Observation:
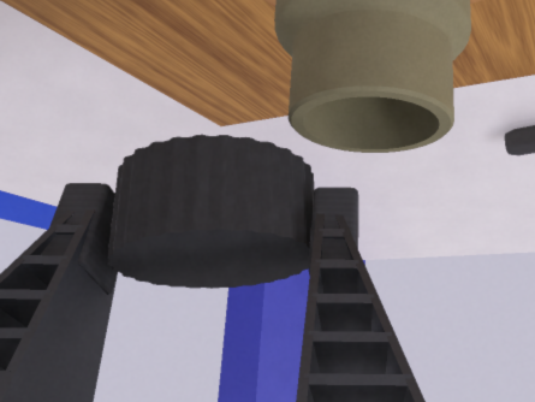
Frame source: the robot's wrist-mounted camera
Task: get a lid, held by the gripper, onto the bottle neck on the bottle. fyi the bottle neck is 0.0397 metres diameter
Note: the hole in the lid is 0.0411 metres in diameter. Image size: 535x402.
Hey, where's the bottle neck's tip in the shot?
(371, 126)
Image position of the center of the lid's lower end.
(219, 179)
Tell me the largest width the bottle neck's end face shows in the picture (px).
159 px
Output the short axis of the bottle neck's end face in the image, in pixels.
62 px
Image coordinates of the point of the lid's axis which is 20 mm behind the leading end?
(217, 259)
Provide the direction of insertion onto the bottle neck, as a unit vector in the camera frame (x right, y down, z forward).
[0.01, -0.95, 0.32]
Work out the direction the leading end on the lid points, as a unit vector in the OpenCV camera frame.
[-0.10, -0.90, 0.43]
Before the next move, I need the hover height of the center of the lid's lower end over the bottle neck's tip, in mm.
11.9 mm
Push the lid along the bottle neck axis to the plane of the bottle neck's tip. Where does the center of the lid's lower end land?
(224, 134)
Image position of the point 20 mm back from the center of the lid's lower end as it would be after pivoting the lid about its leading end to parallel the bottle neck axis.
(211, 262)
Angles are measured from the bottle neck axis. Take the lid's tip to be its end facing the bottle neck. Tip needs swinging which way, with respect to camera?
Toward the camera.
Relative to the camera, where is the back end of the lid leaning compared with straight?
Toward the camera
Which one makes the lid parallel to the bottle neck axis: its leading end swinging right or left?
right
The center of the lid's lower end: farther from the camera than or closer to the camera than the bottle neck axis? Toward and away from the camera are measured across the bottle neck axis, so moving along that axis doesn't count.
farther
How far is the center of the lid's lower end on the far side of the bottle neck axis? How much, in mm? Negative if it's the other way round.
12.3
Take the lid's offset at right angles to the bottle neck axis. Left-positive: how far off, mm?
35.3 mm
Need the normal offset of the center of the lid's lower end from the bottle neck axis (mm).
37.4 mm
